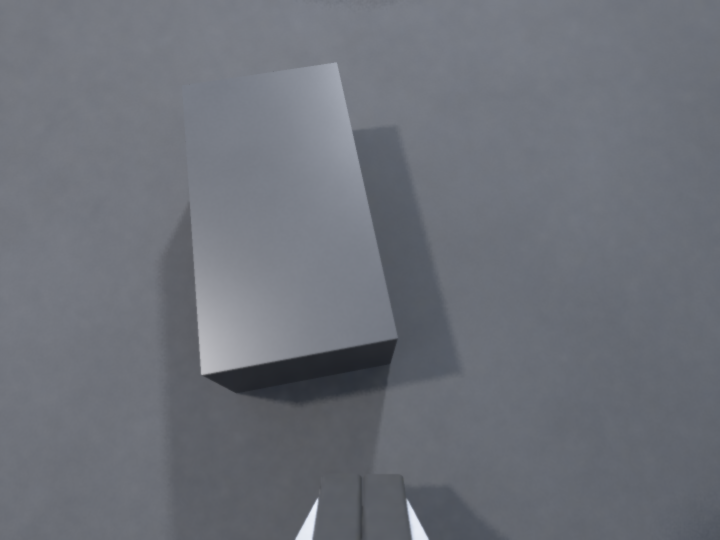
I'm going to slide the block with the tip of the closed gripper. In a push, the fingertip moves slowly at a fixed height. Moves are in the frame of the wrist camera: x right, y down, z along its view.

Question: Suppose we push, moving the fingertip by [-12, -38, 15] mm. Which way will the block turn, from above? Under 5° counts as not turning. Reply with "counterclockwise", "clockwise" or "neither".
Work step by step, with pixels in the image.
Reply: The push goes from [362, 490] to [317, 327].
In the image, it goes mostly up.
The center of mass is at [287, 225]. Projected to the push's height, it's at [284, 218].
The push's line passes through the center of mass.
Pushing up, through the center of mass, slides it with almost no turn.
Answer: neither

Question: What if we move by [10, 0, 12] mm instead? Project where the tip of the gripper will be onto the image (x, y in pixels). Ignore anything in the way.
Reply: [398, 469]

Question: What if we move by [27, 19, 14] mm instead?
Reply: [461, 536]
